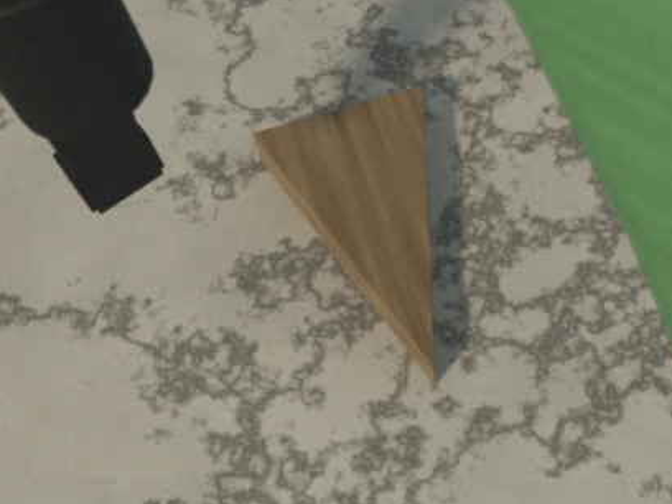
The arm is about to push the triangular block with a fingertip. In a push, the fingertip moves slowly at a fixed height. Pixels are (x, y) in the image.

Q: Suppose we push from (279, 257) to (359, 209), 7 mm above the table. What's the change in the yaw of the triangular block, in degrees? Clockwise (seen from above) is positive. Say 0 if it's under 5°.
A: 0
